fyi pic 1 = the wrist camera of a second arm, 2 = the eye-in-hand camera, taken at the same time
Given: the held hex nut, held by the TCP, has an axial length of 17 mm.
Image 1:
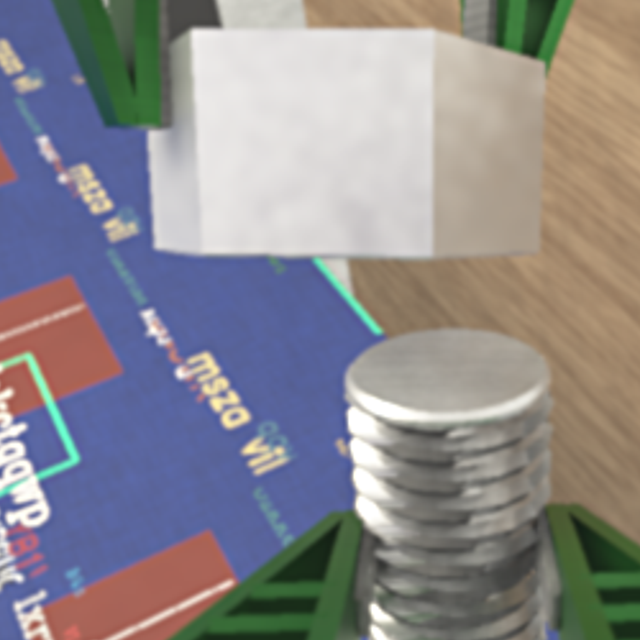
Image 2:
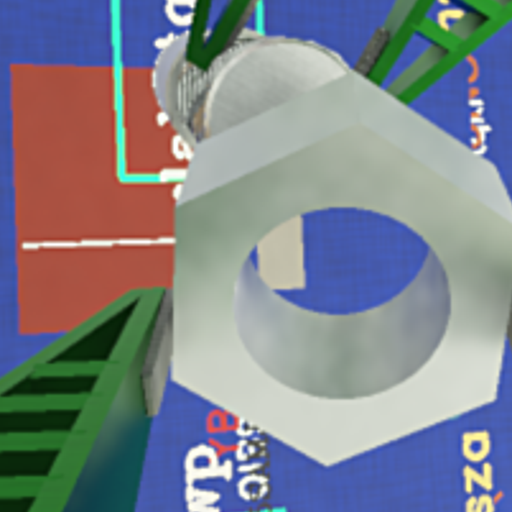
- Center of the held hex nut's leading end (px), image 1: (345, 252)
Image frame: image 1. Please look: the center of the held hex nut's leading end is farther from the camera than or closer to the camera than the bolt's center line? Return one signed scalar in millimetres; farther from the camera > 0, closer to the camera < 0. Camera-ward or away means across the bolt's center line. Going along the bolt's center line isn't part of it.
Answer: 8
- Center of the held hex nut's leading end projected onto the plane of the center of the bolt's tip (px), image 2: (323, 219)
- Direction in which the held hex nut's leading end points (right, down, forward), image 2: [0.00, -0.41, 0.91]
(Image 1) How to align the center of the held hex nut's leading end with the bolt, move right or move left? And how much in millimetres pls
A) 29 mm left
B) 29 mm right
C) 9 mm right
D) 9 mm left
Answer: C
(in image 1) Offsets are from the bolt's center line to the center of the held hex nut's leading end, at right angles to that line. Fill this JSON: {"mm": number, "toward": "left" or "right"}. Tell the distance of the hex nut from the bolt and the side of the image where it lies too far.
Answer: {"mm": 9, "toward": "left"}
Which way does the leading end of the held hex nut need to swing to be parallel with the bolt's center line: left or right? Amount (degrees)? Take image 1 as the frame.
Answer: Right, 3°
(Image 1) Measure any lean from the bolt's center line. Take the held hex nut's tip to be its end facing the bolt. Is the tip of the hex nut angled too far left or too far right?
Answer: Too far left
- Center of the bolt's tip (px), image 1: (447, 367)
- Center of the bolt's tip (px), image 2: (287, 122)
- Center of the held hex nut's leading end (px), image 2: (338, 232)
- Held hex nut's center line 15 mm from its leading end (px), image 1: (343, 85)
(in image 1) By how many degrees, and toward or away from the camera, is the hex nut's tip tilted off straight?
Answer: 17 degrees, toward the camera.
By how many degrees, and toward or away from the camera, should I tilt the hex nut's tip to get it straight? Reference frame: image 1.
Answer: 17 degrees, away from the camera.
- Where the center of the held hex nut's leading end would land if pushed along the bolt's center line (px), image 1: (352, 337)
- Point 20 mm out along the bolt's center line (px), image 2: (320, 139)
